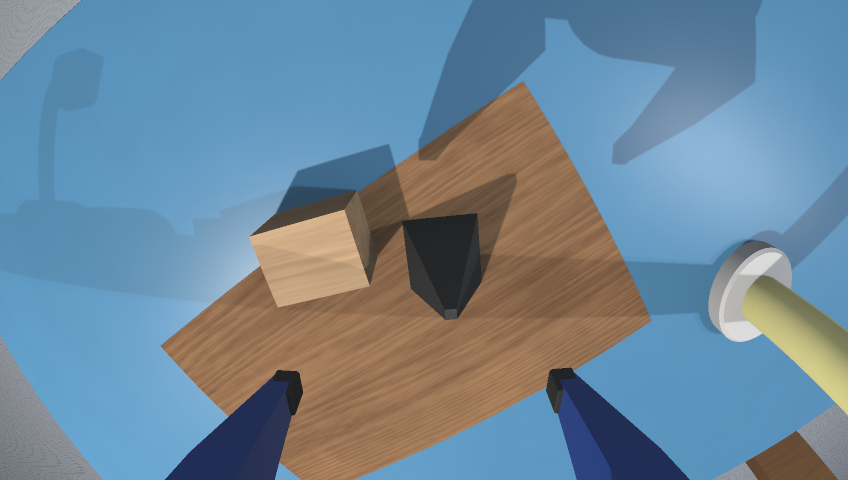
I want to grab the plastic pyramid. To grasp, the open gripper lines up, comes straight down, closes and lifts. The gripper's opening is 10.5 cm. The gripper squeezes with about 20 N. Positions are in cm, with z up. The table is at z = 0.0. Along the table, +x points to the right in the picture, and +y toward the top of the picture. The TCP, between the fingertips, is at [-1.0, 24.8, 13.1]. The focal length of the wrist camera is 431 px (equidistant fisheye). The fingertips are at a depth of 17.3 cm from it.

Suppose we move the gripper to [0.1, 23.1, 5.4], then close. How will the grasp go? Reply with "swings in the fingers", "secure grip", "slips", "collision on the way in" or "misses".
misses

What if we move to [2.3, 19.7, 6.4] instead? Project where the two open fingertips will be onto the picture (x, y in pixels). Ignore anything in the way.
[392, 382] and [560, 376]

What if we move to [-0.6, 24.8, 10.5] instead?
[323, 349] and [543, 346]

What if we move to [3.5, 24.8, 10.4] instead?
[409, 350] and [618, 341]

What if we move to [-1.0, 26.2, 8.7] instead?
[319, 305] and [528, 303]
